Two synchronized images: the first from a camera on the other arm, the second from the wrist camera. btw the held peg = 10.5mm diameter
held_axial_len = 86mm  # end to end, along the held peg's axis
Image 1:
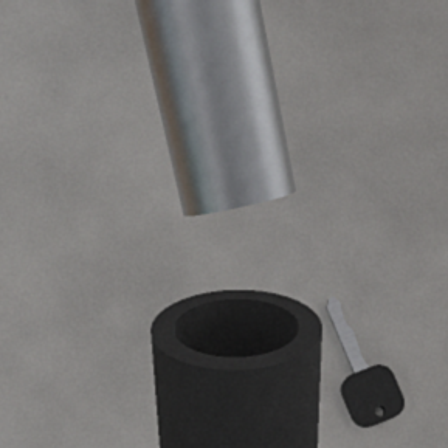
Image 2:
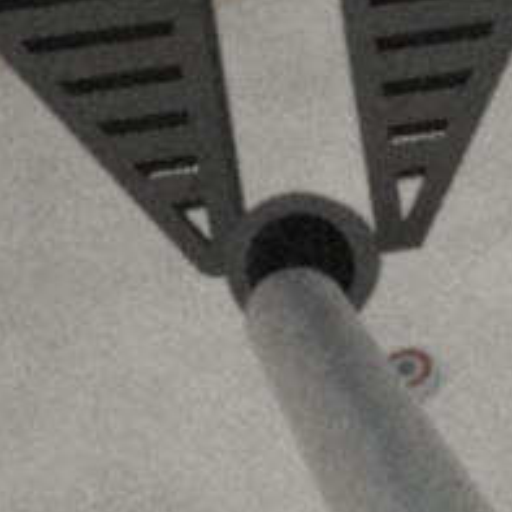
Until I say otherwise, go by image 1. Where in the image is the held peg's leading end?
(239, 203)
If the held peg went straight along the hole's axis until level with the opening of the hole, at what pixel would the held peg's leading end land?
(241, 302)
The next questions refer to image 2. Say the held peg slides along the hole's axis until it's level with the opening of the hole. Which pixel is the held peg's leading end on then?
(304, 313)
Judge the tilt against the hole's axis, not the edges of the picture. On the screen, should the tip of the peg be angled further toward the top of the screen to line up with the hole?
No
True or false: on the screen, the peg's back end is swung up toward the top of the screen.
False
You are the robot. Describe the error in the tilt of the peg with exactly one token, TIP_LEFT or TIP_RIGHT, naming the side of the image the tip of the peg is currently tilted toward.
TIP_LEFT
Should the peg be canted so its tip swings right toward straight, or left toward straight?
Right
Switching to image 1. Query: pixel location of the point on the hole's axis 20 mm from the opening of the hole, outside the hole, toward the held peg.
(232, 104)
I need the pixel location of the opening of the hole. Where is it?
(236, 326)
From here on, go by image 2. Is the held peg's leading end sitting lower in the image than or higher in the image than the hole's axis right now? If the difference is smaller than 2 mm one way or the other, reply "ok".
lower
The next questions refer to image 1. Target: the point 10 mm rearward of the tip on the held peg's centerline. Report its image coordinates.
(215, 88)
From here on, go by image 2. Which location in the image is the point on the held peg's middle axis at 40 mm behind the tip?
(383, 470)
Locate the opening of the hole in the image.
(300, 266)
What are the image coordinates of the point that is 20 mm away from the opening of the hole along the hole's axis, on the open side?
(284, 271)
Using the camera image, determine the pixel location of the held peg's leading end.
(297, 319)
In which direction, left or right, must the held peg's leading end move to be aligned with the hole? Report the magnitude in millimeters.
left, 0.3 mm
